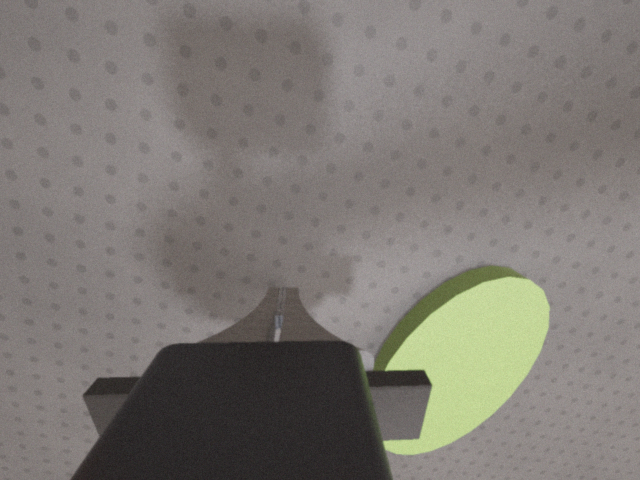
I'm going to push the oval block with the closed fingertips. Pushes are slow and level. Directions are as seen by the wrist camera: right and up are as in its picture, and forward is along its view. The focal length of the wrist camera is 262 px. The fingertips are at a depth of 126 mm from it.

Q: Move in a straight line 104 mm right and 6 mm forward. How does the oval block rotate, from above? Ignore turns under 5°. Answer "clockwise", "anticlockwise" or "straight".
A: clockwise

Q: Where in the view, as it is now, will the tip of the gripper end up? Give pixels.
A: (492, 290)

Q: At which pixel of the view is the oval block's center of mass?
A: (447, 370)

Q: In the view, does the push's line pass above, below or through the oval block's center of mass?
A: Above it

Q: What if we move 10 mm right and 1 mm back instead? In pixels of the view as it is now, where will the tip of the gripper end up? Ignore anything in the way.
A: (304, 293)
